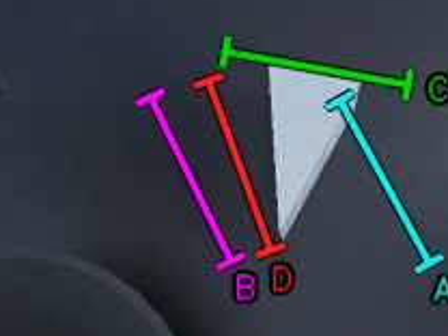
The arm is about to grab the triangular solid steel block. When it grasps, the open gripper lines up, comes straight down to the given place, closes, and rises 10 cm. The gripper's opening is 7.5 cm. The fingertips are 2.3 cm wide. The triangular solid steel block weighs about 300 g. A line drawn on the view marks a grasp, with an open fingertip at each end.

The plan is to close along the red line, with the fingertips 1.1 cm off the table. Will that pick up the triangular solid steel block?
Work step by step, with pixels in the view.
Open fingertips: (208, 80) and (270, 250)
Way in: clear.
The fingers overlap it by 2.4 cm from their tips.
Width at the pads: 1.6 cm
Once gripped, the pads press on it about 15° from head-on.
Weight: about 300 g
Center of mass: (303, 135), 3.3 cm horizontally from the middle of where it's gripped
The pads can hold that.
Answer: Yes.
